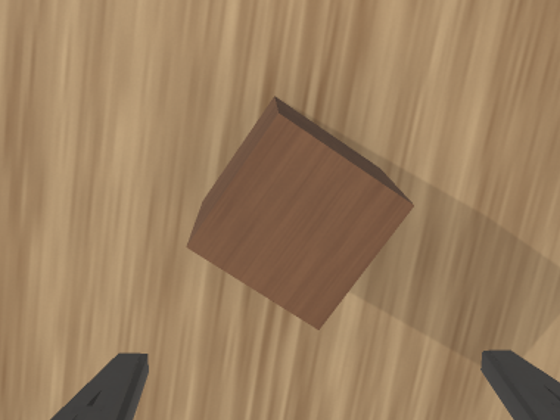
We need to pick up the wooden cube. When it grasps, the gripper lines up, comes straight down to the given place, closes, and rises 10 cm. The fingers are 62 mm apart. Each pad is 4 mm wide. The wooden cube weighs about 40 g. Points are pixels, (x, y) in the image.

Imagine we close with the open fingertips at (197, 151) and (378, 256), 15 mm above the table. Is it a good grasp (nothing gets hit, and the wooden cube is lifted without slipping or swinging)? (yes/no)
yes
